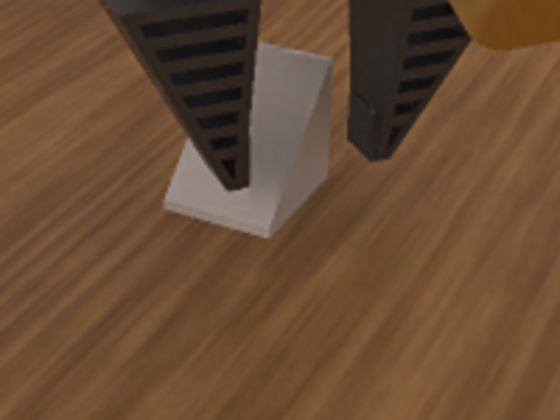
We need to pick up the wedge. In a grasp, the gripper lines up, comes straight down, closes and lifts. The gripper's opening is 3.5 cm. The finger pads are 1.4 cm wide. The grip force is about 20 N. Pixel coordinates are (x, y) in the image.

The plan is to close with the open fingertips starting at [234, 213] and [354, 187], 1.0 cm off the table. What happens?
It slips out of the fingers as they lift.
